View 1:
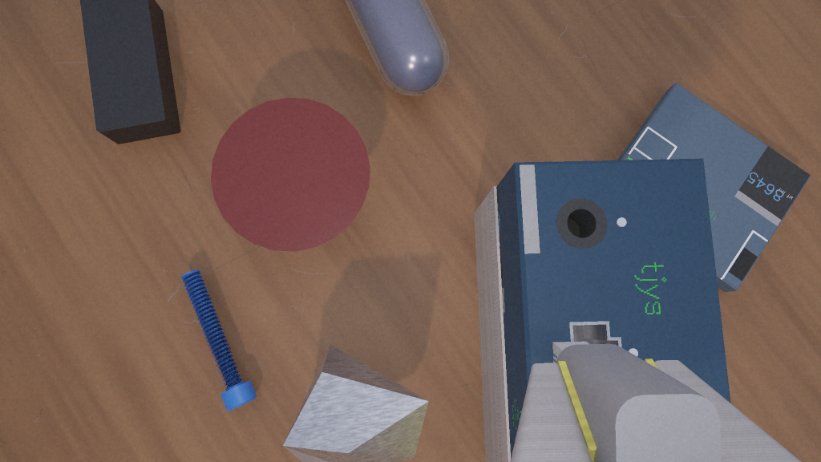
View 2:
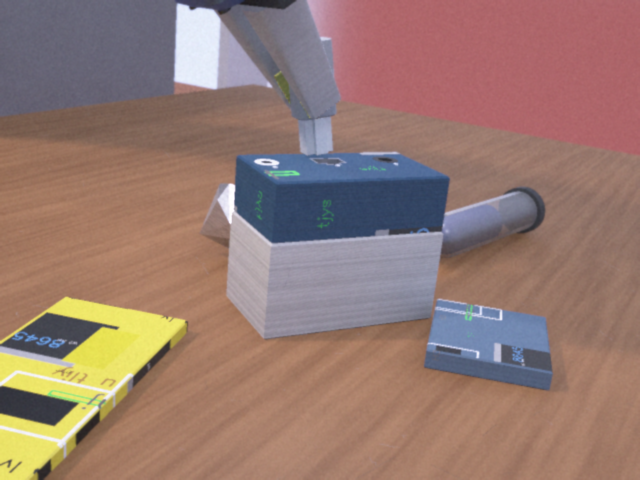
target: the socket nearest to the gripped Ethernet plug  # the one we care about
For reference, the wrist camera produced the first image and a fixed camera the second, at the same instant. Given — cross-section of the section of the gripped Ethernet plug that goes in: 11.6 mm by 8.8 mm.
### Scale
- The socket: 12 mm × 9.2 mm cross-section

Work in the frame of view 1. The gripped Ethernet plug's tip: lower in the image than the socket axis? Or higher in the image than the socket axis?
lower
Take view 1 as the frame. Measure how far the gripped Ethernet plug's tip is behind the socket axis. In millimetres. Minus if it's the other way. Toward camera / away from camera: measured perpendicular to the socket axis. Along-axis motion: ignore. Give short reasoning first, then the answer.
View 1: tip at (569, 370), socket at (591, 354)
View 2: tip at (316, 151), socket at (328, 160)
Let g be the gap along the axis, d the offset away from view 1's camera, and s the offset downward in view 1
s ≈ 4.1 mm
In view 1 it looks -3.8 mm out along the axis: 0.32 g + 0.95 d - 0.05 s = -3.8
In view 2 it looks 3.2 mm out along the axis: 0.97 g - 0.22 d - 0.06 s = 3.2
Solving: g = 2.5 mm, d = -4.6 mm
Final answer: -4.6
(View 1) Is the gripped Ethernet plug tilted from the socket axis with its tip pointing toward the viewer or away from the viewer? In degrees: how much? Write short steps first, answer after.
Tip at (569, 370)
30 mm back along its center line: (623, 421)
If it were straight, that would be at (630, 387)
The difference has a component of 0.9 px toward the viewer
At about 6.83 px/mm, that's 0.9 / 6.83 = 0.1 mm
Its tail end leans asin(0.1 / 30) = 0° that way
Final answer: 0 degrees
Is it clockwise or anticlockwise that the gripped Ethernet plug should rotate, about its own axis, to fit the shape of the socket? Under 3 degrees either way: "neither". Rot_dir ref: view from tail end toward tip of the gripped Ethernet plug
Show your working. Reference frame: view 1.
Across its tip, its midline runs from (569, 341) to (570, 399)
Matched to the socket, that would run from (569, 341) to (570, 399)
So it's rolled about 0°
Final answer: neither
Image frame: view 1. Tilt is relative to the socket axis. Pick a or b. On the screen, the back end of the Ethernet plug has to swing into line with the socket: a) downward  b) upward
b
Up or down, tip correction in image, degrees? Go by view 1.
Down 10°
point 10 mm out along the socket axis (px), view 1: (609, 357)
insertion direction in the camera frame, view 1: [-0.02, 0.16, 0.99]
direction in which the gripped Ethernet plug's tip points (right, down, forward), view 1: [0.01, 0.00, 1.00]
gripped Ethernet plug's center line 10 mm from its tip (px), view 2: (315, 128)
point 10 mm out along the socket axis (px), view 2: (330, 136)
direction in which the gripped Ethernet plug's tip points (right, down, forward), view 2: [0.07, 0.93, 0.35]
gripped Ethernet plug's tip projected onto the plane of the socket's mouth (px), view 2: (316, 157)
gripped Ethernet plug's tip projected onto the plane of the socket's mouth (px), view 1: (566, 369)
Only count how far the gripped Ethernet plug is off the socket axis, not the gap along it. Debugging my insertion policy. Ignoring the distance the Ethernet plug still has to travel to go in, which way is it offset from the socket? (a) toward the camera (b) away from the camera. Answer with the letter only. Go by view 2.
b
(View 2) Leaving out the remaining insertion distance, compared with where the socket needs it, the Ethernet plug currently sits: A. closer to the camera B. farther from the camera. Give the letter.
B
